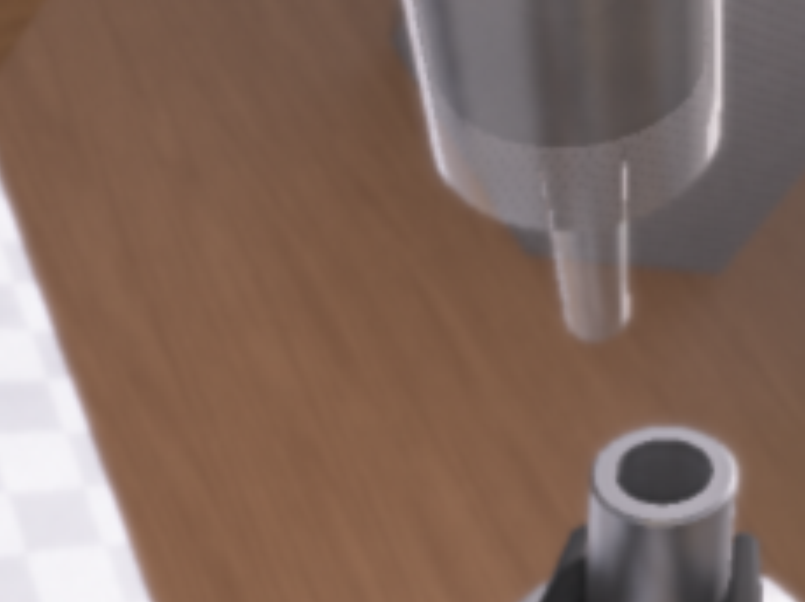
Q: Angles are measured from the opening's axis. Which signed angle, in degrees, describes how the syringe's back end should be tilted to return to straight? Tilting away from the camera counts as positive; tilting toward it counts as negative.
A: +19°
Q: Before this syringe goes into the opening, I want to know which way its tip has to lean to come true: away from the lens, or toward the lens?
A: Toward the lens
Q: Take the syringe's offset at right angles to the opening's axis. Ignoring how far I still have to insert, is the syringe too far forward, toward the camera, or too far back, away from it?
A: It's too far forward.
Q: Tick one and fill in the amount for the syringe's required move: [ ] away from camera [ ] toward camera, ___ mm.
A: Away from camera, 2.4 mm
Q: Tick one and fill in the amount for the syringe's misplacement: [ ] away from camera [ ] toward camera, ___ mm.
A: Toward camera, 2.4 mm
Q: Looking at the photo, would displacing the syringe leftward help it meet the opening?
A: No
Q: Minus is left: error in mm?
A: -5.8 mm
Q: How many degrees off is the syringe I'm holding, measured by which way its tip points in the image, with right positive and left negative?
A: 4°
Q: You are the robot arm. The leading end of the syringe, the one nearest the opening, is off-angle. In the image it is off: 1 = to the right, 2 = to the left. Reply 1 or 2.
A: 1
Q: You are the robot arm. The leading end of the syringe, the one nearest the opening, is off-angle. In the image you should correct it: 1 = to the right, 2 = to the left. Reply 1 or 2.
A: 2
